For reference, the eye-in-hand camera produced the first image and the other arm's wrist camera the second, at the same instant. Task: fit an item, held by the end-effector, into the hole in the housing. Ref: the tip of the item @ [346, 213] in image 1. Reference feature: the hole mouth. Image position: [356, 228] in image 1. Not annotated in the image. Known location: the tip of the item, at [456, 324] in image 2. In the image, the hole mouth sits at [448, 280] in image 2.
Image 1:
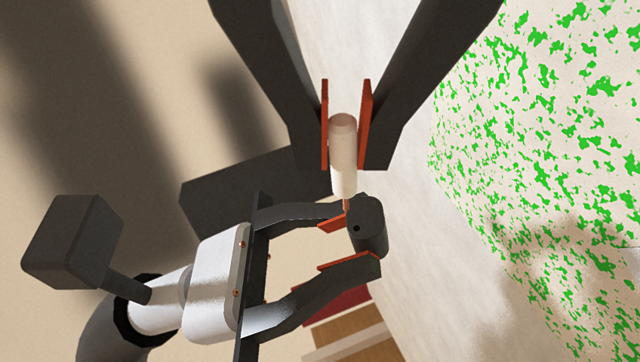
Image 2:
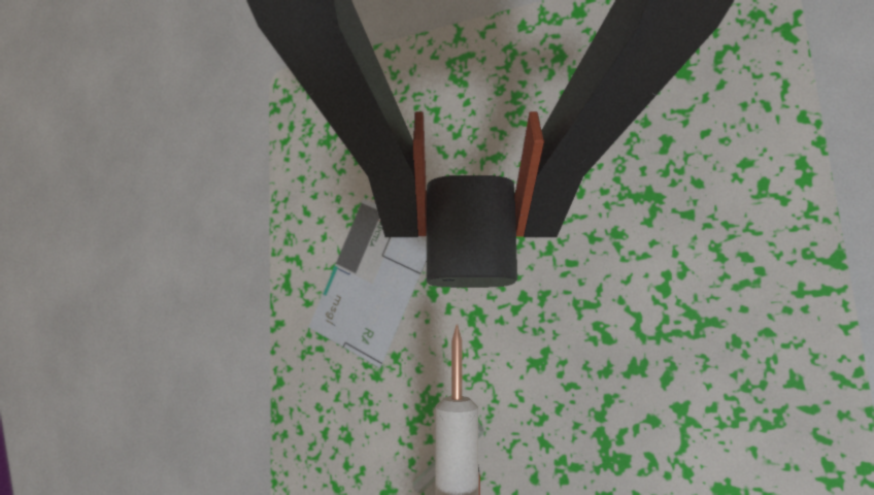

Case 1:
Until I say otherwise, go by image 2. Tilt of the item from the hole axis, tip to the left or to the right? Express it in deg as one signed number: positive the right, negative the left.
0.4
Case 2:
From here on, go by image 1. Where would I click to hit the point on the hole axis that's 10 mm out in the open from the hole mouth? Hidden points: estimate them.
[353, 218]
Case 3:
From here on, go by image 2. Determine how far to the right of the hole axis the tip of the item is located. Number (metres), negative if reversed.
0.0021
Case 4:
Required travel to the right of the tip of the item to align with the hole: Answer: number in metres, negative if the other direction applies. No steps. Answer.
-0.0021
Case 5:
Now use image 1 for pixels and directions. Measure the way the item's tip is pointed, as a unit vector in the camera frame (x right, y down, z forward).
[0.08, 0.59, 0.80]
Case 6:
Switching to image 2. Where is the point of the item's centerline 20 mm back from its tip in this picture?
[456, 402]
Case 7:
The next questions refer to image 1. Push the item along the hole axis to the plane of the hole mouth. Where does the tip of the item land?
[350, 225]
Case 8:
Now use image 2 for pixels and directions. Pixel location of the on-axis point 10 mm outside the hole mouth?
[448, 317]
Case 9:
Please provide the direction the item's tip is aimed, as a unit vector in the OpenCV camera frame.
[0.00, -1.00, 0.08]
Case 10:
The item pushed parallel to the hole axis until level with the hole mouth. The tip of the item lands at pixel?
[456, 278]
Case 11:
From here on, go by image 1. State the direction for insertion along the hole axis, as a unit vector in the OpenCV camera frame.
[0.23, 0.58, 0.78]
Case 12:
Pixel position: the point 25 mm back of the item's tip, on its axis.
[344, 183]
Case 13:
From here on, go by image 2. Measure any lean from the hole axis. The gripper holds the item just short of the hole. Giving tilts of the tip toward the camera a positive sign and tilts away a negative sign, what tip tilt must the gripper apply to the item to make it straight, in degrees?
-8.6°
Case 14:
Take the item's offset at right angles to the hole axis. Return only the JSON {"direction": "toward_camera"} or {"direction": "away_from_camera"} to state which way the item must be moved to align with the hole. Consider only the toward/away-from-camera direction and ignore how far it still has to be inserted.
{"direction": "away_from_camera"}
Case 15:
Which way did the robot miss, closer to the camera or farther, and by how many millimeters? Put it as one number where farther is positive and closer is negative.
-3.0 mm
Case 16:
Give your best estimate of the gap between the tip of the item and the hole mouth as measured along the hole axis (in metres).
0.0121
